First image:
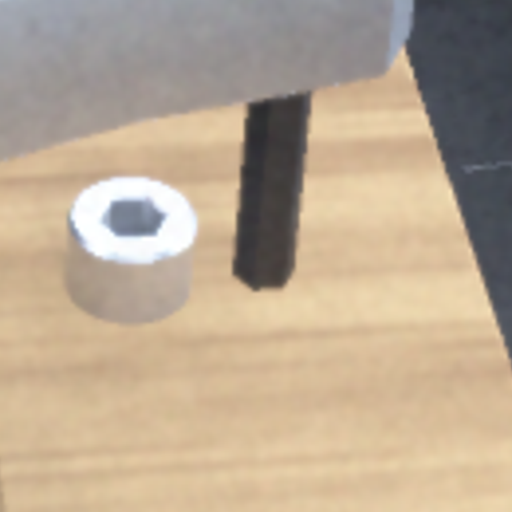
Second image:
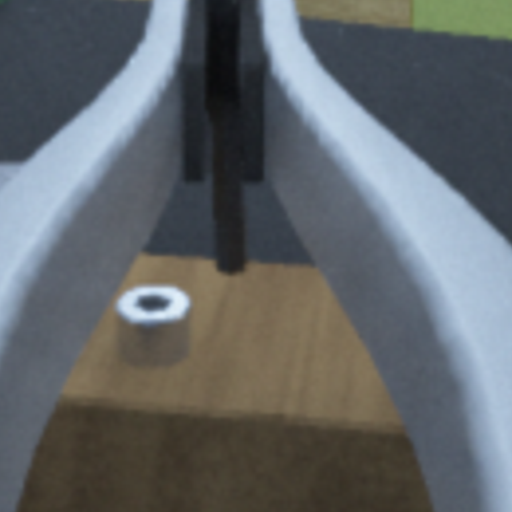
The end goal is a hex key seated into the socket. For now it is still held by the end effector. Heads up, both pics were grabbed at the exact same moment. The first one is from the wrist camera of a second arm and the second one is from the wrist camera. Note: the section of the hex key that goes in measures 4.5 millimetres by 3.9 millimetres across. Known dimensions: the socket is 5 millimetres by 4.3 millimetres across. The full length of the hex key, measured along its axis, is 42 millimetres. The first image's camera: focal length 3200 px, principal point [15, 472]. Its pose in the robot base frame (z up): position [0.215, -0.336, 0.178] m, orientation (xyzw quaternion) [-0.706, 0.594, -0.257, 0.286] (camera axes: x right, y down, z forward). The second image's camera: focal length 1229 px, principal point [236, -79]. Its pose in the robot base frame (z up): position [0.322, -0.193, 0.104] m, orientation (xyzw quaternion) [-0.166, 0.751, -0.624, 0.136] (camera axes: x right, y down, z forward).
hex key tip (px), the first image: [262, 274]
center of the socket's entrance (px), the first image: [132, 216]
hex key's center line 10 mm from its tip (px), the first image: [273, 160]
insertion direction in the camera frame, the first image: [-0.02, 0.71, 0.70]
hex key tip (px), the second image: [231, 269]
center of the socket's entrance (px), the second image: [153, 302]
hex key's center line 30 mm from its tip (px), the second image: [223, 48]
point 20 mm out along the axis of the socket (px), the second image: [151, 152]
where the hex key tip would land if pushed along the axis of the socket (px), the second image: [231, 278]
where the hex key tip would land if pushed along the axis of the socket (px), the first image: [261, 289]

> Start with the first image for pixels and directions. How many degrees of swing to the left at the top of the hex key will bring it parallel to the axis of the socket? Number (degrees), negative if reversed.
0

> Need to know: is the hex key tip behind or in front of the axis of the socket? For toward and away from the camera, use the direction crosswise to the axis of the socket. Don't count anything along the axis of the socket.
in front

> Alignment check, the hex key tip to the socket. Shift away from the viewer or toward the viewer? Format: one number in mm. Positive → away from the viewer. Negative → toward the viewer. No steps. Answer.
6.9
